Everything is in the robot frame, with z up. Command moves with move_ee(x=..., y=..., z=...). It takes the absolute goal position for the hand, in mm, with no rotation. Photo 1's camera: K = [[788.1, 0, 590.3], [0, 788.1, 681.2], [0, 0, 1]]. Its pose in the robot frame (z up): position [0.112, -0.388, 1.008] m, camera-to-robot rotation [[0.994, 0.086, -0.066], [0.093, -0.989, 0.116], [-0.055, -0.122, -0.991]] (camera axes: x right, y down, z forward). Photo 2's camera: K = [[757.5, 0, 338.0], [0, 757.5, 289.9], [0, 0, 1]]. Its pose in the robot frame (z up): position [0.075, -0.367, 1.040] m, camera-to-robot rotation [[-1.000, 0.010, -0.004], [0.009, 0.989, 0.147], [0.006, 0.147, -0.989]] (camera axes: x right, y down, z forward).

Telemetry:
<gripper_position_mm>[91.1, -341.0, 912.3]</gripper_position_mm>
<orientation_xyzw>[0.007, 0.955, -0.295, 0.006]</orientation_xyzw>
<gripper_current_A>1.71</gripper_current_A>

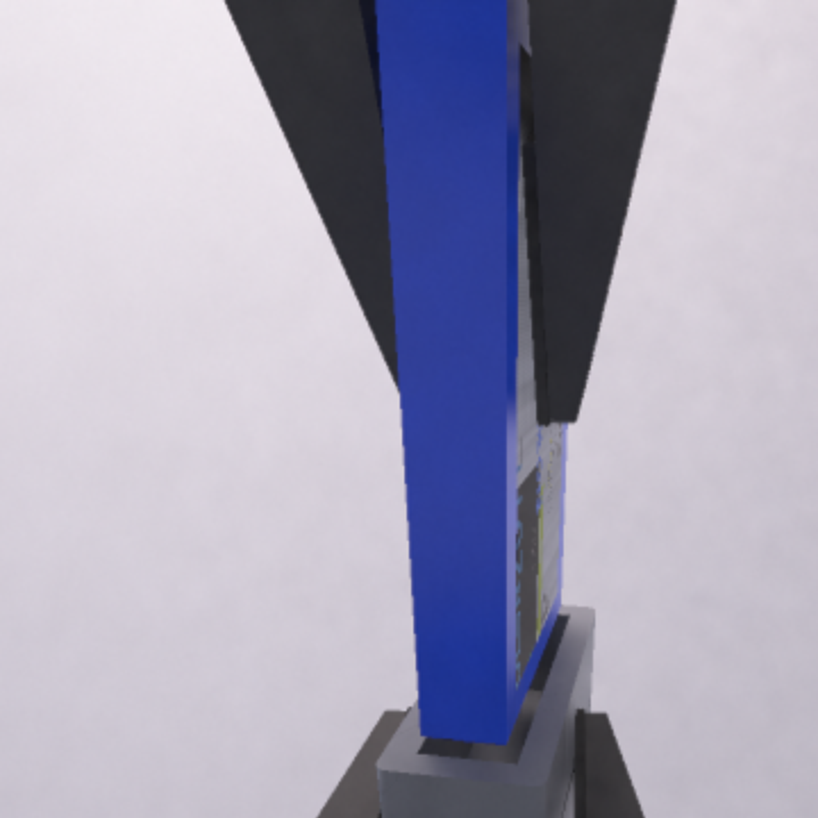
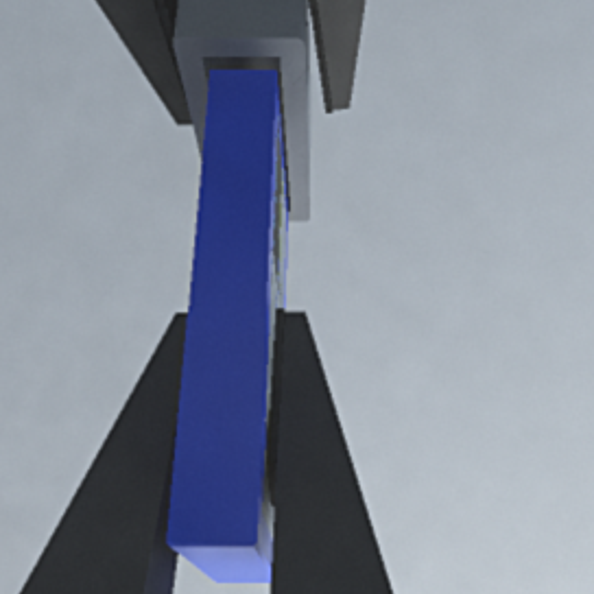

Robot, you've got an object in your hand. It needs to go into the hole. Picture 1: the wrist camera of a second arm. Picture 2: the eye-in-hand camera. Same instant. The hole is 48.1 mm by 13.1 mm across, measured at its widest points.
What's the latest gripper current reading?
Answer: 1.71 A

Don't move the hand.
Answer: move_ee(x=91.1, y=-341.0, z=912.3)
